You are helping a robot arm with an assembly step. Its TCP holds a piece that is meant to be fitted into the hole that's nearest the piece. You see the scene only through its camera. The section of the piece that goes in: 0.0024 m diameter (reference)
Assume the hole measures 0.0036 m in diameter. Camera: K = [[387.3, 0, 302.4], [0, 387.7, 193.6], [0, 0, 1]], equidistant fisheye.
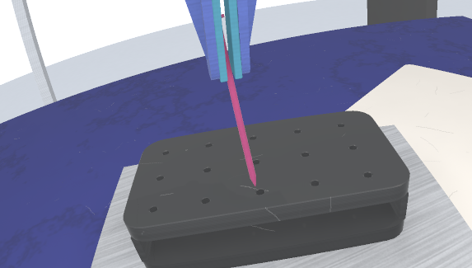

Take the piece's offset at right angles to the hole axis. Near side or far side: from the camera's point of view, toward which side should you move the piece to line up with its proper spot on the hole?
Far side
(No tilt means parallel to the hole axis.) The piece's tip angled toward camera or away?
toward
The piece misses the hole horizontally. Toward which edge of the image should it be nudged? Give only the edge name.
right
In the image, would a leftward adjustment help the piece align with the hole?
No
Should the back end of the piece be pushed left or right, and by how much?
Right, 4°
